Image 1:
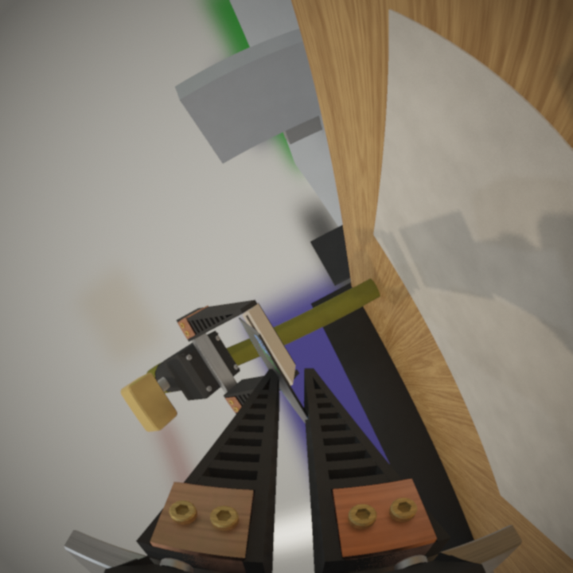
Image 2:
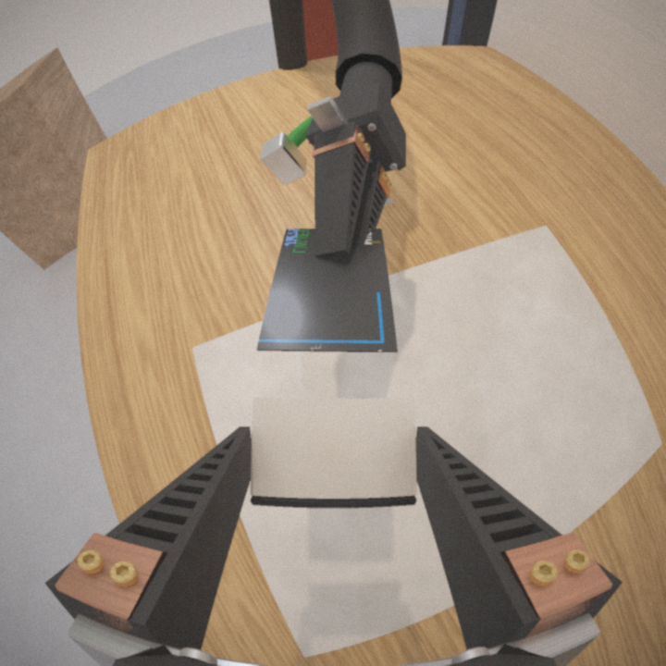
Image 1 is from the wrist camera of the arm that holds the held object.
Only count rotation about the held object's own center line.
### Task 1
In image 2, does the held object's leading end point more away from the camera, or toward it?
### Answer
Toward
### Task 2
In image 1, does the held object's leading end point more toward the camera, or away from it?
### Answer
Away
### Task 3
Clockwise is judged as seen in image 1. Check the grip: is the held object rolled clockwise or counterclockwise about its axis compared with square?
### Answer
Counterclockwise
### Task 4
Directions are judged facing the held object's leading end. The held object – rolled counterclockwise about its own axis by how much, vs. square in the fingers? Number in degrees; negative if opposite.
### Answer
-28.4
